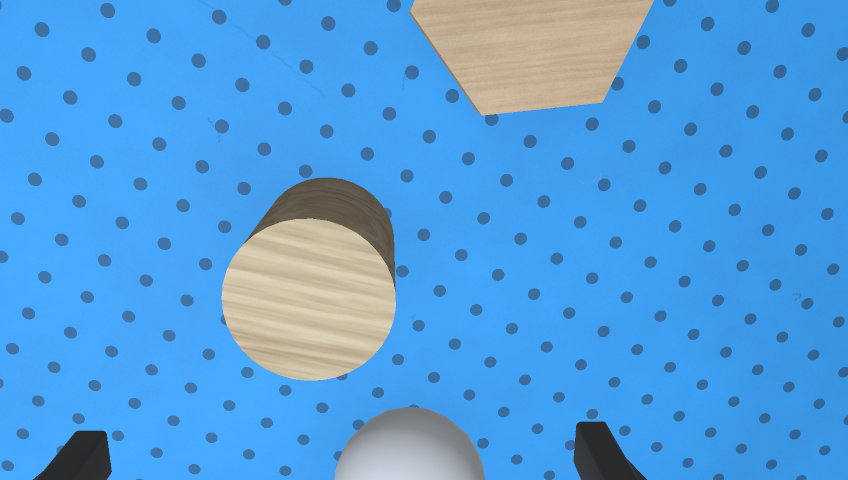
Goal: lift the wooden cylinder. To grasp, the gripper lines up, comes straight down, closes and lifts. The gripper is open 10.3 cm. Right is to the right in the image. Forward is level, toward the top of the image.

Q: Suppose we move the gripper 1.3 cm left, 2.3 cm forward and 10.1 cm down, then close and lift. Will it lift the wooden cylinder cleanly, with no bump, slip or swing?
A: Yes
